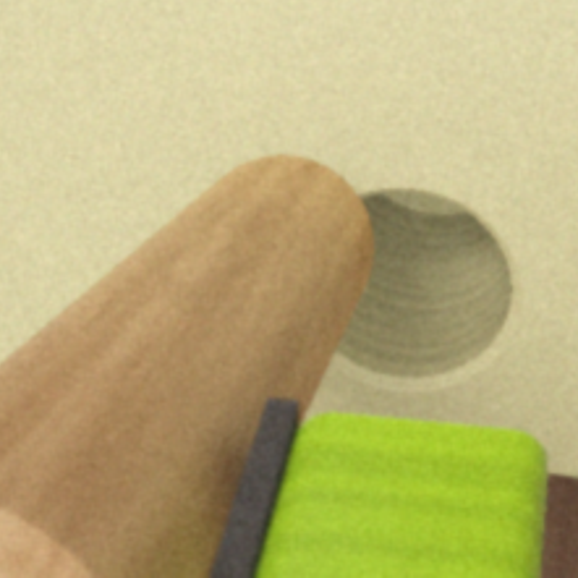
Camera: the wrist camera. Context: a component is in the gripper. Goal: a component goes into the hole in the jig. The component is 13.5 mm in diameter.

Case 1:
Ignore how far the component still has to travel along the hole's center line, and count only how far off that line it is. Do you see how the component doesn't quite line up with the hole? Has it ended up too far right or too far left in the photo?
It's ended up too far left.

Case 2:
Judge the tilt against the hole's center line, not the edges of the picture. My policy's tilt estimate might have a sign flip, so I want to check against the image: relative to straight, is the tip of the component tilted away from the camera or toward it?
The tip is tilted away from the camera.

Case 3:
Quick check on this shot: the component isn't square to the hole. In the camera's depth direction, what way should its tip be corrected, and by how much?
Toward the camera, 21°

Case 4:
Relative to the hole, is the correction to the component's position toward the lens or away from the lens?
Away from the lens

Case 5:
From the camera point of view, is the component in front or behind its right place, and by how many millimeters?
In front, 3 mm

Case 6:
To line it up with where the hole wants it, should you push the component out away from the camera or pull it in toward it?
Push out
